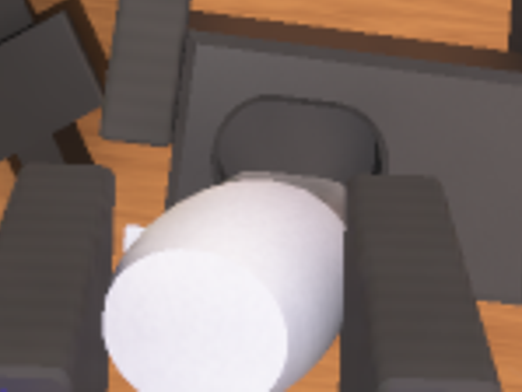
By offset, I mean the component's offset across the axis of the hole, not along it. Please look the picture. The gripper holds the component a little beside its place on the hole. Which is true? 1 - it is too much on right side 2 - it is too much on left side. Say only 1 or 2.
2
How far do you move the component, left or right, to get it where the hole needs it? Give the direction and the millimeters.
2.5 mm right
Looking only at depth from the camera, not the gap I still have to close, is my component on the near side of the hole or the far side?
It's on the far side.
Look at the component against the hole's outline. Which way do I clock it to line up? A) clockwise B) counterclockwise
A
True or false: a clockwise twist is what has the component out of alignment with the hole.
False
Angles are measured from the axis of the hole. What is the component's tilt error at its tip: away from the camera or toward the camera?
The tip is off by 7° away from the camera.
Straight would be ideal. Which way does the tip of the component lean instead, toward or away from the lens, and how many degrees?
Away from the lens, 7°
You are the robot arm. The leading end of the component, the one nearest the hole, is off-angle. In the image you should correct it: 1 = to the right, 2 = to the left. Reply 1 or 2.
2
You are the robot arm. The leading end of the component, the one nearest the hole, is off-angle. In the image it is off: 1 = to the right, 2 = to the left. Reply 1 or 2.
1
